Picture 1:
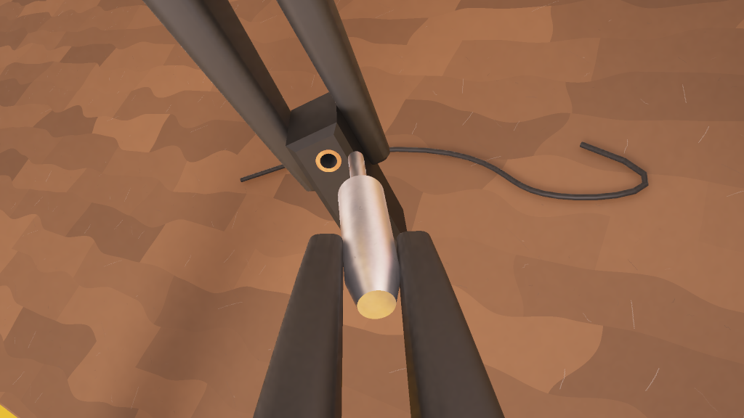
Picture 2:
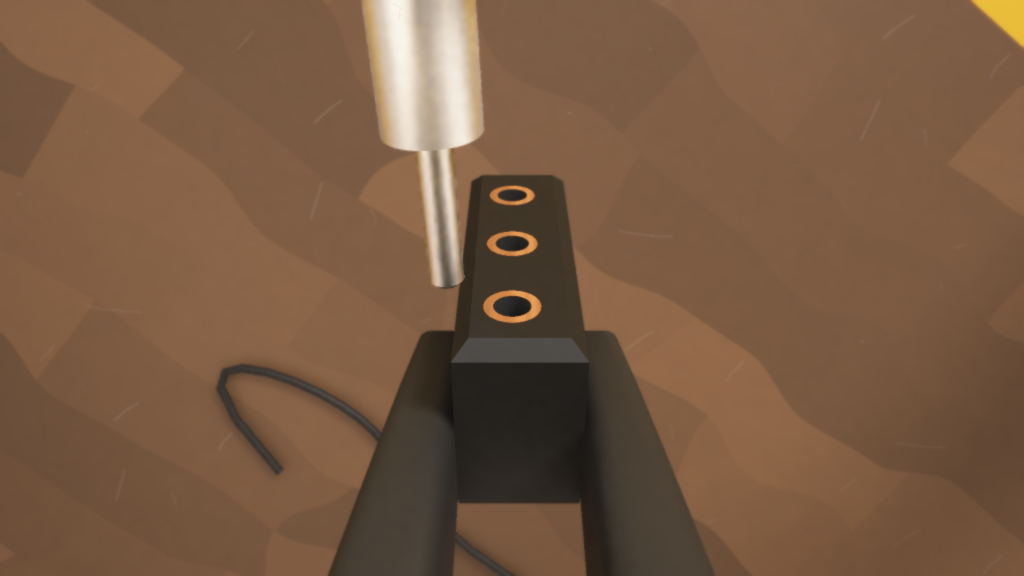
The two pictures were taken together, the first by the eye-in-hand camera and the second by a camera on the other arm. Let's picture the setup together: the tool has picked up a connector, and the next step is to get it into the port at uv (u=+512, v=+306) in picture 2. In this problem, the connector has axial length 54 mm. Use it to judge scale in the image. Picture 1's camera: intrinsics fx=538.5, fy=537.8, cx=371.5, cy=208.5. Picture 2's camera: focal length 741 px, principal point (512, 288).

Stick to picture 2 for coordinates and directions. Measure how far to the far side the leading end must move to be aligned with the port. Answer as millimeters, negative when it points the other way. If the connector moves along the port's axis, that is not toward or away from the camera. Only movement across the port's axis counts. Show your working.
Picture 2: leading end at (447, 282), port at (512, 306)
Picture 1: leading end at (355, 157), port at (328, 161)
Let g be the gap along the axis, d the offset away from picture 2's camera, and s the offset to the right in picture 2
s ≈ -7.4 mm
In picture 2 it looks 2.7 mm out along the axis: 0.84 g + 0.55 d + 0.03 s = 2.7
In picture 1 it looks 6.9 mm across the axis (right is positive): 0.53 d - 0.85 s = 6.9
Solving: g = 2.7 mm, d = 1.2 mm
=> -1.2
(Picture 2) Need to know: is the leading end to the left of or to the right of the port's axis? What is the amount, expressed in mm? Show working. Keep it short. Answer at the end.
Leading end at (447, 282), port at (512, 306)
Gap along the axis ≈ 2.8 mm
Pushed straight in, it lands at (448, 302)
Its miss has a component of 63.7 px left
Scale that way ≈ 8.6 px/mm
Offset = 63.7 / 8.6 = 7.4 mm
=> Left, 7.4 mm
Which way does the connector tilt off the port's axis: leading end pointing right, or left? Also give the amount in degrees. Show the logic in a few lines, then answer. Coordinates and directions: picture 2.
Leading end at (447, 282)
20 mm back along its center line: (430, 112)
If it were straight, that would be at (438, 112)
The difference has a component of 7.9 px left
At about 9.97 px/mm, that's 7.9 / 9.97 = 0.8 mm
Its back end leans asin(0.8 / 20) = 2° that way, so its leading end points right
=> Right, 2 degrees
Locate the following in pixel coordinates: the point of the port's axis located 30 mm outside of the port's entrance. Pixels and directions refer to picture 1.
(327, 230)
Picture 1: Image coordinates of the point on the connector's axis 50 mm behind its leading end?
(374, 290)
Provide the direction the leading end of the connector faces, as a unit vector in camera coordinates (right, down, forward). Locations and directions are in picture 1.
[-0.09, -0.56, 0.82]
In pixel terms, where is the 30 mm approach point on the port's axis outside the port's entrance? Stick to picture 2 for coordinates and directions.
(512, 41)
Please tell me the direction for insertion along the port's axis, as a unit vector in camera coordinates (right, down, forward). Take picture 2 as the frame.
[0.00, 0.85, 0.53]
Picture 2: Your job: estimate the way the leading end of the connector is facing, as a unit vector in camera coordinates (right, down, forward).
[0.04, 0.85, 0.53]
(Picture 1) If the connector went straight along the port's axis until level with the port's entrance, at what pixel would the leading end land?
(355, 151)
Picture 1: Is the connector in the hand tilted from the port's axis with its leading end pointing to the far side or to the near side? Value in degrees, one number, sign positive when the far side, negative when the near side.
1
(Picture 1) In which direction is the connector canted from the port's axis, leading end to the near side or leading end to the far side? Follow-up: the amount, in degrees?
Far side, 1 degree
